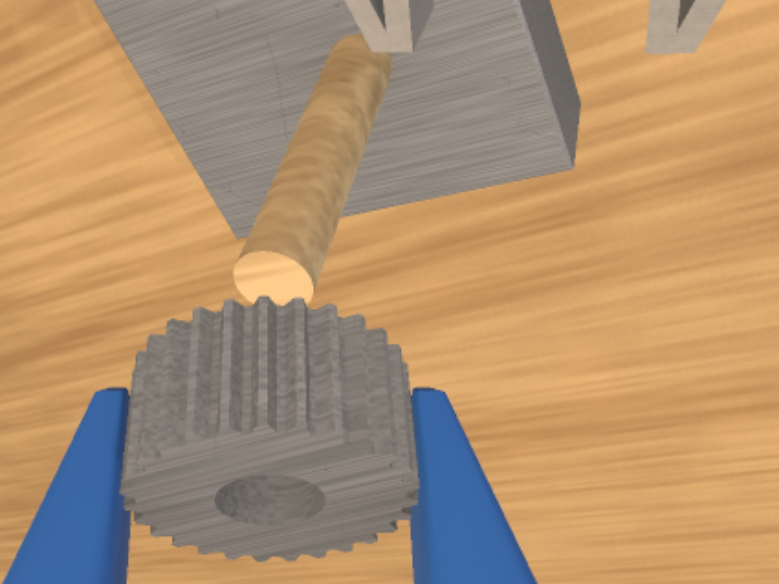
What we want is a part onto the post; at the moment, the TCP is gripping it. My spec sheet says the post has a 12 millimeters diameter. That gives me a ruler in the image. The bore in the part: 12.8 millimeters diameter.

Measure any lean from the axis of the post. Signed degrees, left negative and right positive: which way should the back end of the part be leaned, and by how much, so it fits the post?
-17°
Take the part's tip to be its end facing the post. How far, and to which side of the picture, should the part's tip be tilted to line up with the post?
17° to the right
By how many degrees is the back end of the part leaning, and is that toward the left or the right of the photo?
17°, toward the right.
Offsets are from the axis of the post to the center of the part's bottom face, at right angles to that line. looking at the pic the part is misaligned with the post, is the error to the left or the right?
to the right
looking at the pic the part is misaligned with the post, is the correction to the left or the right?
to the left
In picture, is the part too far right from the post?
Yes
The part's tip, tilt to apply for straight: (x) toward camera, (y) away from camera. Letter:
y
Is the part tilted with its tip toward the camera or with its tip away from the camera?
It's tilted 3° with its tip toward the camera.
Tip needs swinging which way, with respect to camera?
Away from the camera.
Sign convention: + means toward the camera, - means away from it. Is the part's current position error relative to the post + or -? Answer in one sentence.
The error is +.
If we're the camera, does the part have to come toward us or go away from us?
away from us
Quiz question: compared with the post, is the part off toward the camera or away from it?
Toward it
